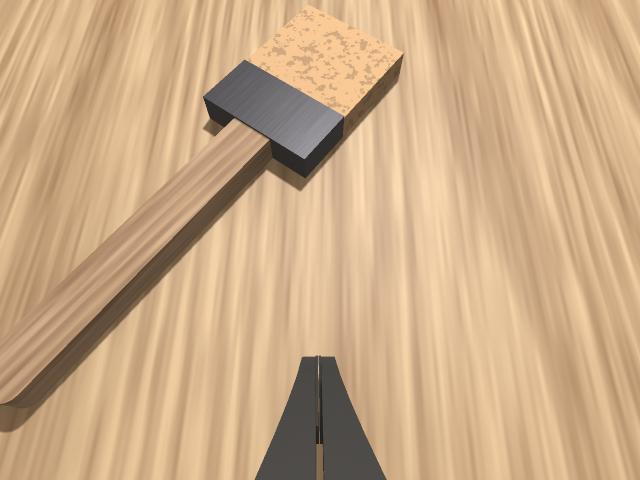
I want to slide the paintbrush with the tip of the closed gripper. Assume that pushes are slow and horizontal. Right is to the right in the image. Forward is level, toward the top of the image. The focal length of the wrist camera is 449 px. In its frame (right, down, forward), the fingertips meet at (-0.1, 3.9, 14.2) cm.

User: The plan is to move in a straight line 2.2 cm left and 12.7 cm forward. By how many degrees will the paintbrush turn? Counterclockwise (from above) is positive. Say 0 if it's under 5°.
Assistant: 16
